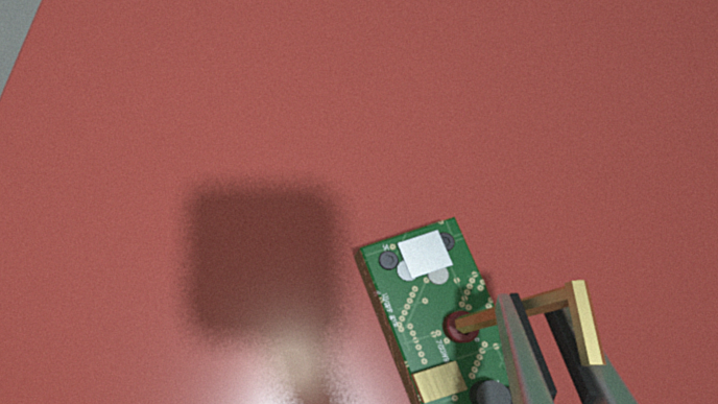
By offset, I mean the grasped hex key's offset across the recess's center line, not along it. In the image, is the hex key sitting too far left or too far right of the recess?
Left
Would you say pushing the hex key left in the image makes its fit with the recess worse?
Yes
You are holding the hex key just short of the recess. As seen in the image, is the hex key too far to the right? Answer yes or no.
No
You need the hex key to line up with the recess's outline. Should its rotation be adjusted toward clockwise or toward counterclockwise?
It should be adjusted toward counterclockwise.
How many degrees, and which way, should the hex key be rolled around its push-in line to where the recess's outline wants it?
18° counterclockwise.
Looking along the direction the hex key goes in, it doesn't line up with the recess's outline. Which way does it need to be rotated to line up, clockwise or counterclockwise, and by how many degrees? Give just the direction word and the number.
counterclockwise 18
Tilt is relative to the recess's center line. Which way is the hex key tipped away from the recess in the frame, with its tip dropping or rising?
dropping
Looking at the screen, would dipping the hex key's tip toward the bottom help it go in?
No
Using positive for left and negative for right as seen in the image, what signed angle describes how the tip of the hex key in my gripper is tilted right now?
21°
